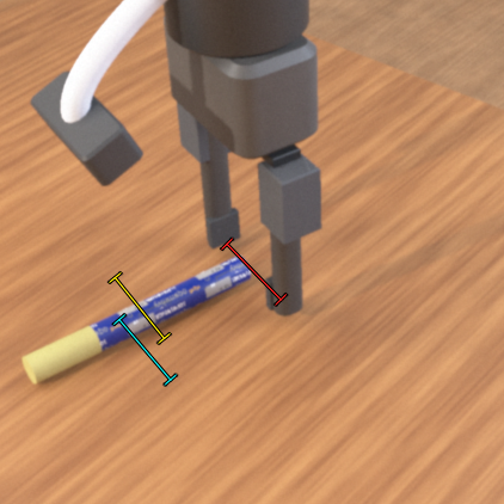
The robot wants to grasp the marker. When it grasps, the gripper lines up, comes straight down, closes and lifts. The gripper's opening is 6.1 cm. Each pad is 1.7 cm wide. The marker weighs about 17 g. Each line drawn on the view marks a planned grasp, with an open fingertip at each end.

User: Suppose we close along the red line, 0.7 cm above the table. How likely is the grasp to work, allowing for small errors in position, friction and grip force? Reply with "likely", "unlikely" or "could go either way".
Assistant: likely
